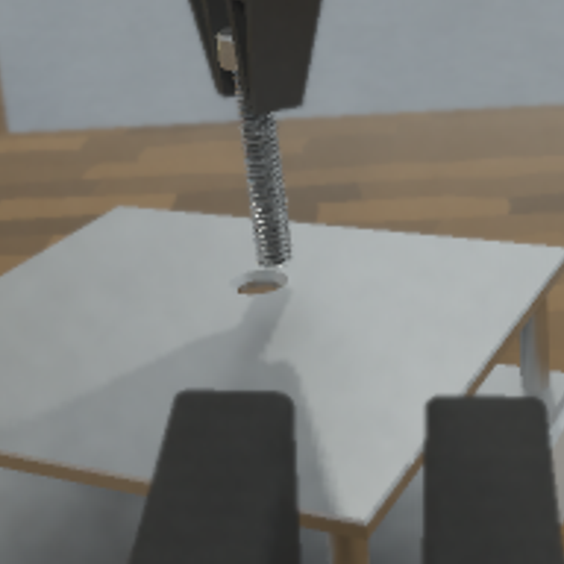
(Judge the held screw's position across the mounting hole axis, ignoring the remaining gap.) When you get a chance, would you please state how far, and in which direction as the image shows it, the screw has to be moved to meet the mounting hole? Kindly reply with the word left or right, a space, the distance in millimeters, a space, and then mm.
left 3 mm
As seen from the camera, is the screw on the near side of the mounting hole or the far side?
near
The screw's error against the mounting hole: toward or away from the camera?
Toward
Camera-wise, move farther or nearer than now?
Farther
